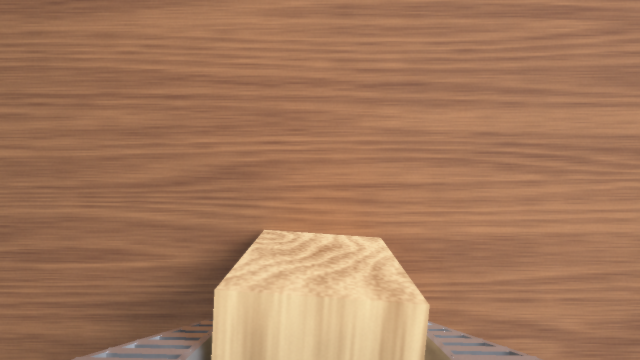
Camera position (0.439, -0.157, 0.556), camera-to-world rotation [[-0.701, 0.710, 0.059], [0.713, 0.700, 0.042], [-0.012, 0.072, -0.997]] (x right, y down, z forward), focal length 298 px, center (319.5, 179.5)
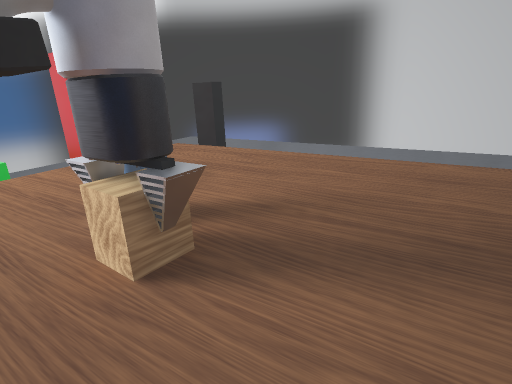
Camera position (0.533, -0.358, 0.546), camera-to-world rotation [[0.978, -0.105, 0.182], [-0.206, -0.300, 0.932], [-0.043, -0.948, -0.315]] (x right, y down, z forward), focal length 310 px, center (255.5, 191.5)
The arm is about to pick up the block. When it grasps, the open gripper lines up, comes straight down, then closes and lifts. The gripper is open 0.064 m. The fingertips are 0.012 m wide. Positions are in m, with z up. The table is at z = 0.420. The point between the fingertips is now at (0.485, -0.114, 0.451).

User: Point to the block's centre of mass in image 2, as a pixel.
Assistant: (140, 218)
